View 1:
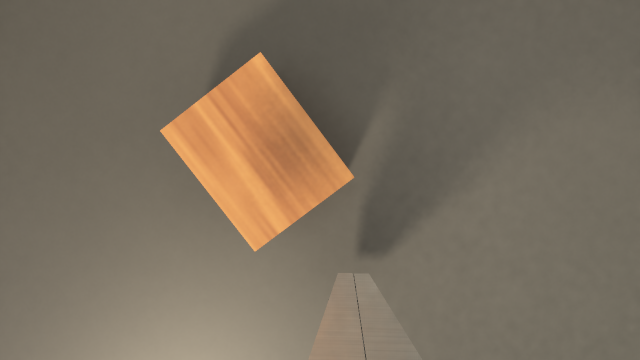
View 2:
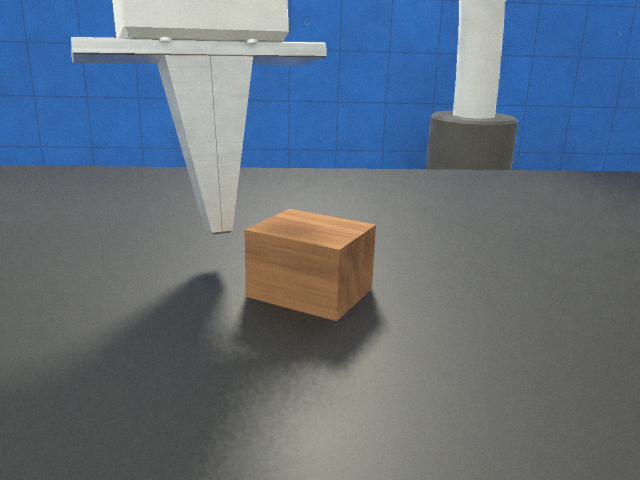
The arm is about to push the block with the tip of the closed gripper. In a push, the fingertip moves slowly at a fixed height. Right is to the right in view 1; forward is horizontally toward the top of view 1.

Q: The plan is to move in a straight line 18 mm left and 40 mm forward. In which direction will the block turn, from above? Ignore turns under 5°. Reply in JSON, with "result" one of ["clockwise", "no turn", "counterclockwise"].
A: {"result": "counterclockwise"}

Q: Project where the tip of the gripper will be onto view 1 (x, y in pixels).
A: (291, 157)

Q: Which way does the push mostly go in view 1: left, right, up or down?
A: up

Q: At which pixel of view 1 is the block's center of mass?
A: (264, 152)
